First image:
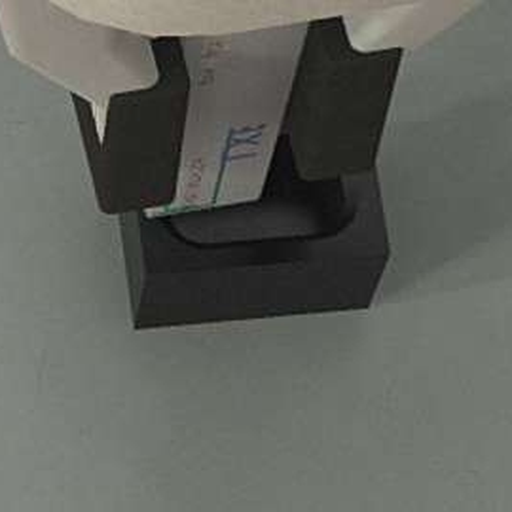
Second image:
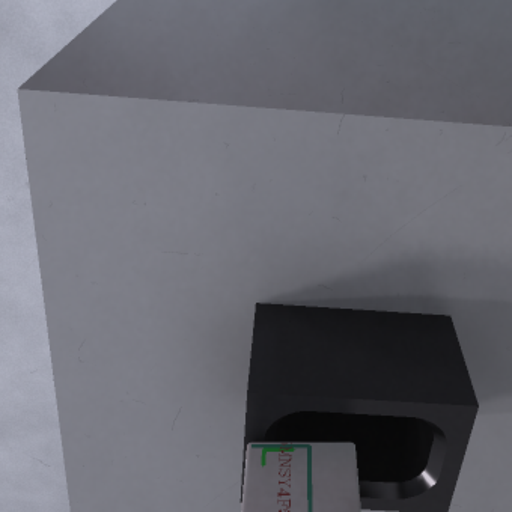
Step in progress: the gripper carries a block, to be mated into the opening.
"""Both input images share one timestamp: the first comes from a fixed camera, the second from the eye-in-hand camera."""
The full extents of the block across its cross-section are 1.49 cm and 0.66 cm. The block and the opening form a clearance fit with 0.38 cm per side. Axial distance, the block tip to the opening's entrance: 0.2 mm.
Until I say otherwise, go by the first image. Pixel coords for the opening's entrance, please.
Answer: (255, 182)

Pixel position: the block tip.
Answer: (197, 186)

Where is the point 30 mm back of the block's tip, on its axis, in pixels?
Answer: (223, 77)

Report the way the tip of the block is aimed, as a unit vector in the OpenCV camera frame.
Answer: [-0.01, 0.31, 0.95]

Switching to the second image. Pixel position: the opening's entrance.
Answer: (353, 457)

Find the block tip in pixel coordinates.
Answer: (301, 455)

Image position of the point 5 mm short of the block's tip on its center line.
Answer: (301, 488)

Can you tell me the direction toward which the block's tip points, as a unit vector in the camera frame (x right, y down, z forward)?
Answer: [0.00, -0.45, 0.89]

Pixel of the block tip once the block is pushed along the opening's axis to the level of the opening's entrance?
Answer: (301, 454)

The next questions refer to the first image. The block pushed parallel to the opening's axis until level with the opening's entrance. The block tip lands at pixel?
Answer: (197, 187)

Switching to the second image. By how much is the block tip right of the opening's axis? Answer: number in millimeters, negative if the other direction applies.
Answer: -7.4

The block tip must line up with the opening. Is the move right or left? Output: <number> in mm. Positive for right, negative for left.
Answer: 7.4

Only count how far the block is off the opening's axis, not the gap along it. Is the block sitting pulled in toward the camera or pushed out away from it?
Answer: Pulled in toward the camera, 1.0 mm.

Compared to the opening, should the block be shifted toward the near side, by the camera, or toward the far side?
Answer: Toward the far side, 1.0 mm.

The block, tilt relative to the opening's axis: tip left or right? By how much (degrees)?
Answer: 0°
